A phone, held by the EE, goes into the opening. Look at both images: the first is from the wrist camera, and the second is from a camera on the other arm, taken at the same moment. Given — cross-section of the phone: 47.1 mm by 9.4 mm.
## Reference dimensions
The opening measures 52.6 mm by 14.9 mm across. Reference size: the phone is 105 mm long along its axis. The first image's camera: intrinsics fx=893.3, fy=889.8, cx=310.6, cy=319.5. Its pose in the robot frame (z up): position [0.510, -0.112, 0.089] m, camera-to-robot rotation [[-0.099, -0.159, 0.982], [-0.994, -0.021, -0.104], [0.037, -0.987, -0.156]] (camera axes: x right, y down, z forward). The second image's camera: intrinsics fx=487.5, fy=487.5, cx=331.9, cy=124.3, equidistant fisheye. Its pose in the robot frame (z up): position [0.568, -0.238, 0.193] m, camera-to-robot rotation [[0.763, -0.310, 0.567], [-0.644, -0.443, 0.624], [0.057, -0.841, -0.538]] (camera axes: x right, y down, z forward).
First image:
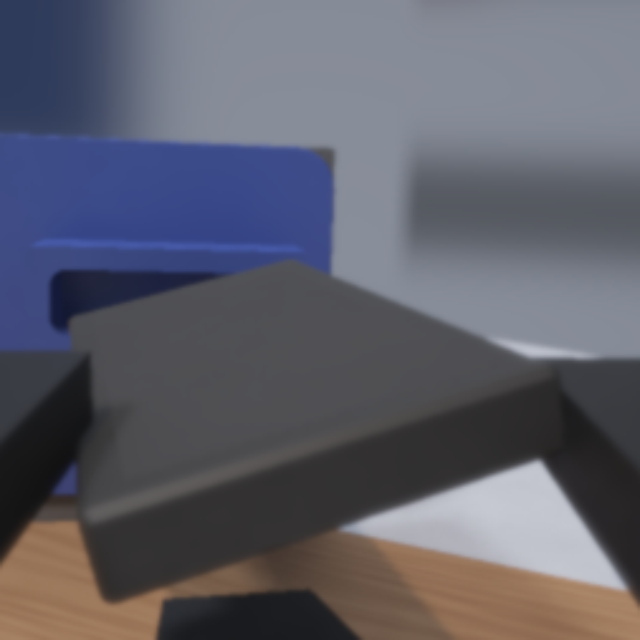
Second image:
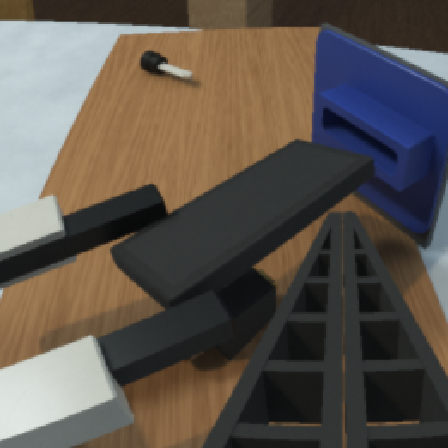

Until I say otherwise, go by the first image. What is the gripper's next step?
Tilt the phone's tail end 8 degrees left, pivoting on its tip. Twist it 15 degrees clockwise, as seen from its tail end. Move the phone 4.8 mm left. Then guide it straight in.
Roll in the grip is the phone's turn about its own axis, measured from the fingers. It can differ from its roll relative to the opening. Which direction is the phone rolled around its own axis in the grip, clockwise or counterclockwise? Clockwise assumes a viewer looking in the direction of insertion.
Counterclockwise
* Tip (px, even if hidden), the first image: (190, 308)
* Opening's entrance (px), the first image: (169, 304)
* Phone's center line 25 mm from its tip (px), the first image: (209, 330)
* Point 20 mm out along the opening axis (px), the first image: (166, 318)
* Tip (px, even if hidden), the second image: (334, 155)
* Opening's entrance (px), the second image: (357, 140)
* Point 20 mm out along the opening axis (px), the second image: (326, 154)
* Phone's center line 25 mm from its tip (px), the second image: (296, 180)
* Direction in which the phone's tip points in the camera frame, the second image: [0.64, -0.38, 0.66]
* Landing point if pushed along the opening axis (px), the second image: (364, 141)
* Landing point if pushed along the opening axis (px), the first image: (191, 295)
